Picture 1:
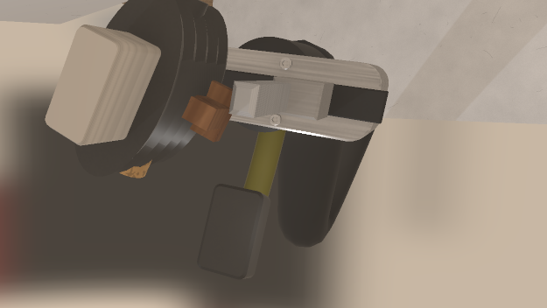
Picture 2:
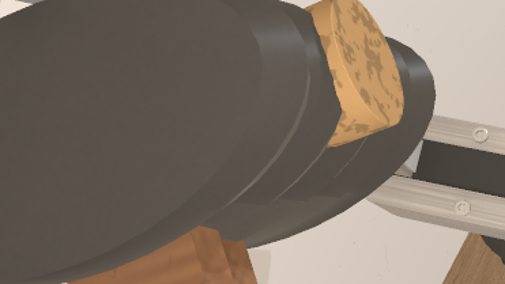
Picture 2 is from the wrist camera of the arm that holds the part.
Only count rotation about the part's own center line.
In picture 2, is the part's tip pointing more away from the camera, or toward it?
away

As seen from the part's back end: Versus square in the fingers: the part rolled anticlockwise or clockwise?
anticlockwise
